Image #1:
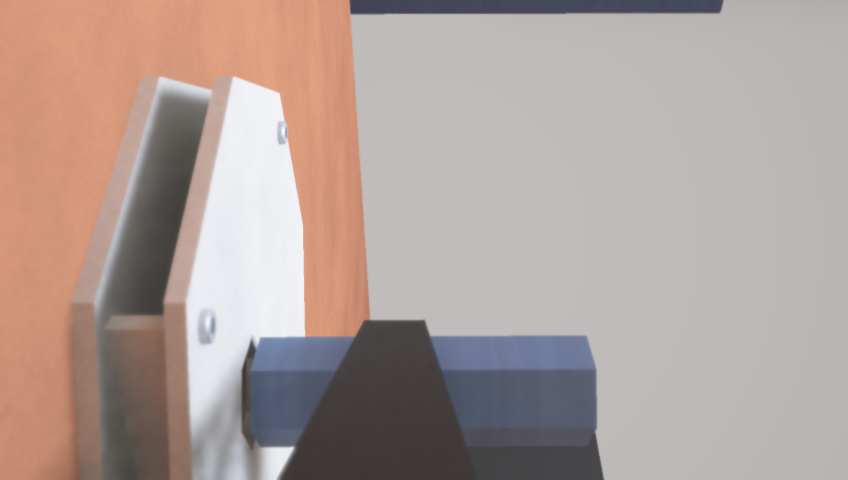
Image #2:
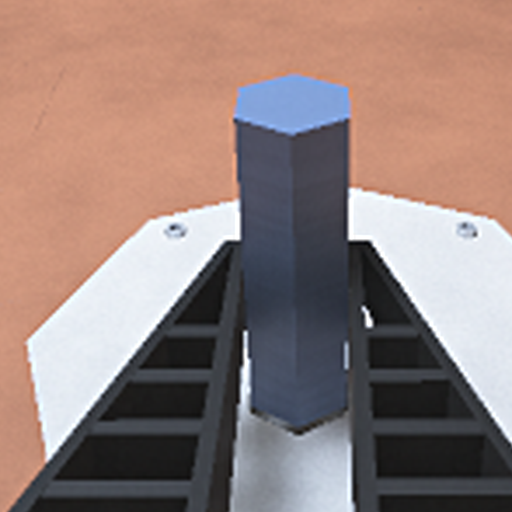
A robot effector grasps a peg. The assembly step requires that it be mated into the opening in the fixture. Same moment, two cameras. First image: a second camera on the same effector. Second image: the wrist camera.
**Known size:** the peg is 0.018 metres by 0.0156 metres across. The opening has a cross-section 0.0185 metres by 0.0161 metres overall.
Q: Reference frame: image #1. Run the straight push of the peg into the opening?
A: Yes. It's lined up and straight, so push it straight in.
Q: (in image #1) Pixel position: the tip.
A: (260, 392)
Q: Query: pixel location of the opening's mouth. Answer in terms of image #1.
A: (252, 392)
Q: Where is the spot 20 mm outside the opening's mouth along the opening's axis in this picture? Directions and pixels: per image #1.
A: (374, 391)
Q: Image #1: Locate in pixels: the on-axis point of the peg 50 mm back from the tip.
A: (565, 390)
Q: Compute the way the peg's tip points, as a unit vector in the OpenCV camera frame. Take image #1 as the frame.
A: [-1.00, 0.00, 0.00]
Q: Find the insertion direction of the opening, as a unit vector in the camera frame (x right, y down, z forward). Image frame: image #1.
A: [-1.00, 0.00, 0.00]
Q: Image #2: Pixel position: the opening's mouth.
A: (300, 390)
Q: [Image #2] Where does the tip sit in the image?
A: (299, 385)
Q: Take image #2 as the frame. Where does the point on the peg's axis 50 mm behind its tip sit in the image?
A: (293, 124)
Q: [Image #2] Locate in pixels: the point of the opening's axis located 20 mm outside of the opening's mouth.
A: (298, 298)
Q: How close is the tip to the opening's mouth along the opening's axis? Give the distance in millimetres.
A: 1.2 mm
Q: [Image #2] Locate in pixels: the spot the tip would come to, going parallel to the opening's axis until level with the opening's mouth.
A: (299, 390)
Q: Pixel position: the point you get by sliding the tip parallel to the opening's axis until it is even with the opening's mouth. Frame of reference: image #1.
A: (252, 392)
